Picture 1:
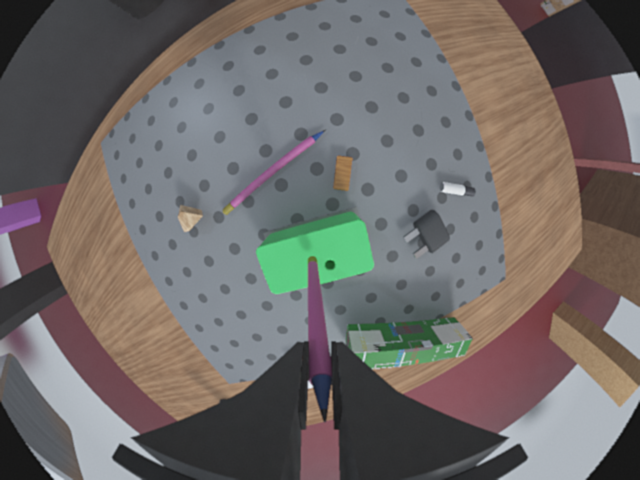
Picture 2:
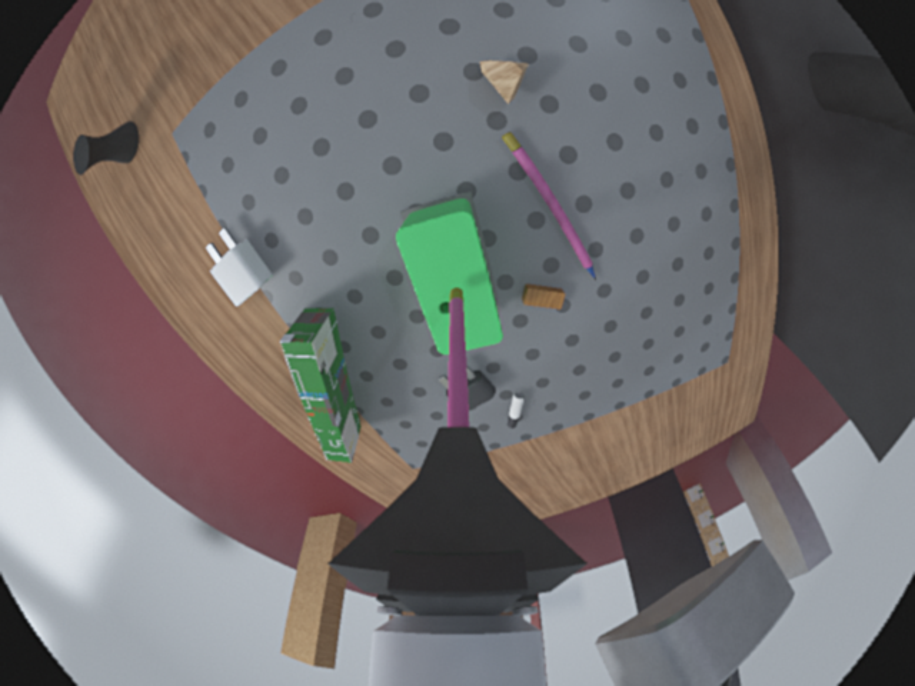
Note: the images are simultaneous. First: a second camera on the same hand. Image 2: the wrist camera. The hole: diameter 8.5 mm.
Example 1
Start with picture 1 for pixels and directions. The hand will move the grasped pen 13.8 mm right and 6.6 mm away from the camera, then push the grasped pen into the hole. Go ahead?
No. Swing the grasped pen's tail end 3.2 degrees left, pivoting on its leading end. Then make that move, and slide it straight in.
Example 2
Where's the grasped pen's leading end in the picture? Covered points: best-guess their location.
(312, 260)
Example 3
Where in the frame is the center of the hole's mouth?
(330, 265)
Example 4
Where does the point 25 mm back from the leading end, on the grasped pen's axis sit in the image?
(313, 273)
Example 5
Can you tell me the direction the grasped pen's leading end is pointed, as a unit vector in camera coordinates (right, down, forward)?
[-0.06, -0.25, 0.97]
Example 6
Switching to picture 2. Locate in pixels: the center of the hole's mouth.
(446, 308)
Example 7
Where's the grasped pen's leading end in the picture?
(456, 292)
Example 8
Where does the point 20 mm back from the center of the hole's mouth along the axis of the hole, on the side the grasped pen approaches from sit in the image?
(445, 325)
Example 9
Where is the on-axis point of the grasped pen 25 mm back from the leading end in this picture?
(456, 316)
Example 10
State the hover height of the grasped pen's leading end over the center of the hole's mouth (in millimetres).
6.1
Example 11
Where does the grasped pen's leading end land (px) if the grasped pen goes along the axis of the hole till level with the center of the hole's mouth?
(456, 287)
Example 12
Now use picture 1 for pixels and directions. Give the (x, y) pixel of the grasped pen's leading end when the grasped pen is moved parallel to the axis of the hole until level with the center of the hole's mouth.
(312, 257)
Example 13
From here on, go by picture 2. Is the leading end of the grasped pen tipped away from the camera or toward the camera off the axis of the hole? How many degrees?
3.2 degrees toward
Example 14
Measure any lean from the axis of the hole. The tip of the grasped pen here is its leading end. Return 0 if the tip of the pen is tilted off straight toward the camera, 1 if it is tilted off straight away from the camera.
0
